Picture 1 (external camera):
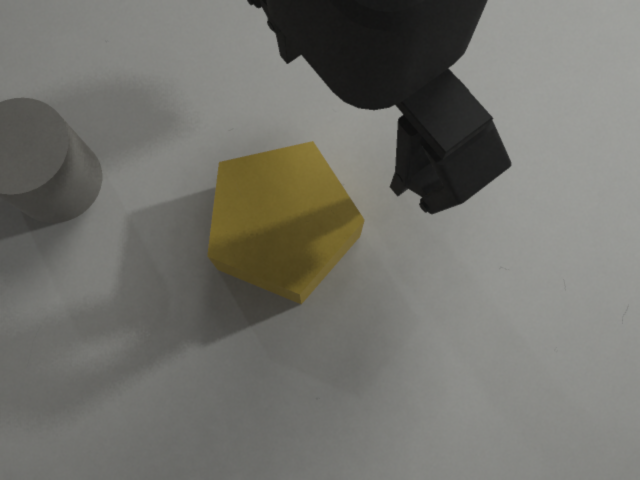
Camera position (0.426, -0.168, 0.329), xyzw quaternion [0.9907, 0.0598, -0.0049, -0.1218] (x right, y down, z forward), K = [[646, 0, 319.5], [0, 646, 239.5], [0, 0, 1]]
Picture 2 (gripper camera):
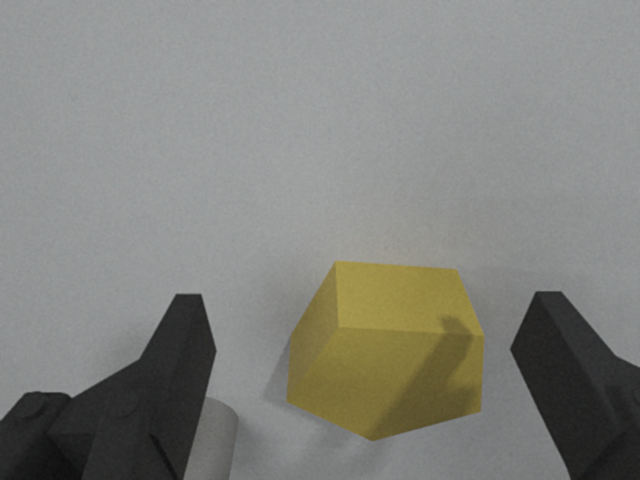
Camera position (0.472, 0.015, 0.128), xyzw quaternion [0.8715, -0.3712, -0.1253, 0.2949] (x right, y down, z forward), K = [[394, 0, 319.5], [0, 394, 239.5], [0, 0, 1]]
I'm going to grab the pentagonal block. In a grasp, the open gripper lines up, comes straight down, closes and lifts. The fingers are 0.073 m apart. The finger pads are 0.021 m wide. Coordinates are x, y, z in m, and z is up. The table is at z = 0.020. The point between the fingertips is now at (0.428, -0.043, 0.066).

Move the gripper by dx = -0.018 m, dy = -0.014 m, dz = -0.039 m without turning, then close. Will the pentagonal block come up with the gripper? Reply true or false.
false

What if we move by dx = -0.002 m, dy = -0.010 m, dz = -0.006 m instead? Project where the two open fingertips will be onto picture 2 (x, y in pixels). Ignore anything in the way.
(241, 327) and (523, 325)

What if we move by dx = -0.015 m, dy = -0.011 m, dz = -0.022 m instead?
(227, 308) and (465, 306)
